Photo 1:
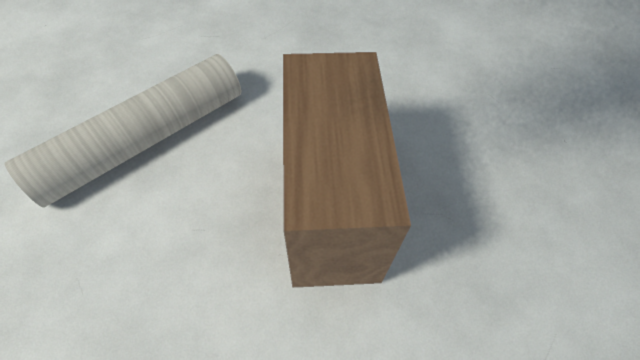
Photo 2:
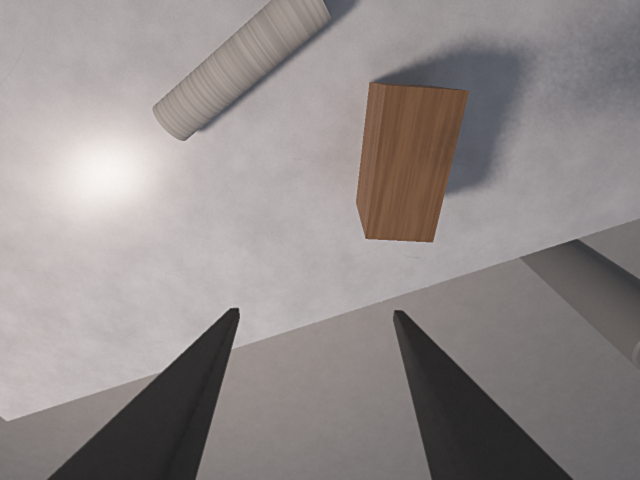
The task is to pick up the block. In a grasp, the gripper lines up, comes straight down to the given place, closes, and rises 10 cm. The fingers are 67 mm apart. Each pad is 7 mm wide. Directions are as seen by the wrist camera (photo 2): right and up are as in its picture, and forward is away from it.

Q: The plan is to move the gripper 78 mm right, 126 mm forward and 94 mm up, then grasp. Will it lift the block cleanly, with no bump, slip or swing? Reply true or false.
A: false
